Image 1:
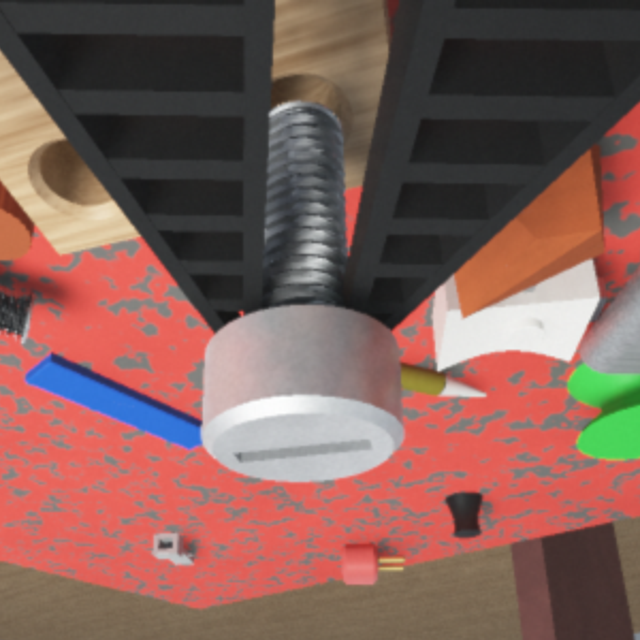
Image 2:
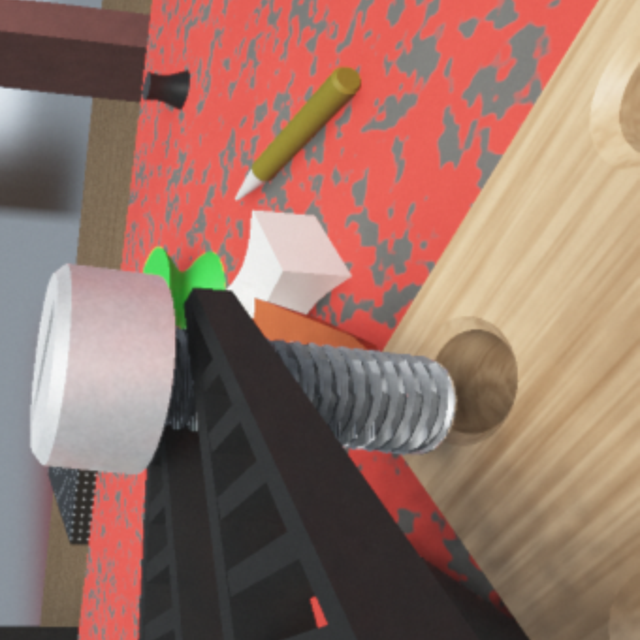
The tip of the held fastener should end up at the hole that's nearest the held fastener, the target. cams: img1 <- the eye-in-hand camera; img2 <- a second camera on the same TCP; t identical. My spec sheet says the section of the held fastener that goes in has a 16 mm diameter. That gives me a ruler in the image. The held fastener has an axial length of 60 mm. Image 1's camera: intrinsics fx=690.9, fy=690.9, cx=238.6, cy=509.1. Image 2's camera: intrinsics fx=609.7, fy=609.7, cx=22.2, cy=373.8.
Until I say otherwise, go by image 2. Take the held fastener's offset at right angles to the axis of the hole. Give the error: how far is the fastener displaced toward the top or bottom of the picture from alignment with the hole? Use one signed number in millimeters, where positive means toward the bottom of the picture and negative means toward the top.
+4 mm
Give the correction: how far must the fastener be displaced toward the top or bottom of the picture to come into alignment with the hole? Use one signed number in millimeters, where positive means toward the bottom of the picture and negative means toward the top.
-4 mm
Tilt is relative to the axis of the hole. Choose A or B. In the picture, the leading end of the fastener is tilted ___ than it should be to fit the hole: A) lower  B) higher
A
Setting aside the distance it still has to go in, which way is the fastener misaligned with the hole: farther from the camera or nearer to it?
Nearer
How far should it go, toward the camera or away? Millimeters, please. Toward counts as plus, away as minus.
-3 mm
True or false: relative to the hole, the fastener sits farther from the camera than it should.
False
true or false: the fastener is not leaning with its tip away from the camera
true
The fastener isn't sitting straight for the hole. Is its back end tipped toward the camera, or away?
Away
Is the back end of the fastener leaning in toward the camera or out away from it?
away
